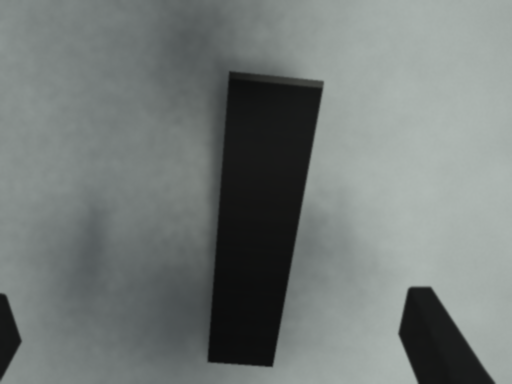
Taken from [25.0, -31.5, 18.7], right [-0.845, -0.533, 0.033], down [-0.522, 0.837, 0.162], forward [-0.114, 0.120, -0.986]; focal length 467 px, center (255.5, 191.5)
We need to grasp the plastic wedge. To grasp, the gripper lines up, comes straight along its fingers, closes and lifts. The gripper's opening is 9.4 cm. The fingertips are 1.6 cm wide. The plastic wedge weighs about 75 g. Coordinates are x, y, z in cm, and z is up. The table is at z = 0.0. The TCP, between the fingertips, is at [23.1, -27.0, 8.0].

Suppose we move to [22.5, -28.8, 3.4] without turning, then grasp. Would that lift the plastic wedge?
No.

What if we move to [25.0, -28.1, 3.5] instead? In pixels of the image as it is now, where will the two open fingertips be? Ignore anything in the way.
[40, 204] and [327, 201]

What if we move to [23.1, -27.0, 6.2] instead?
[45, 291] and [381, 285]
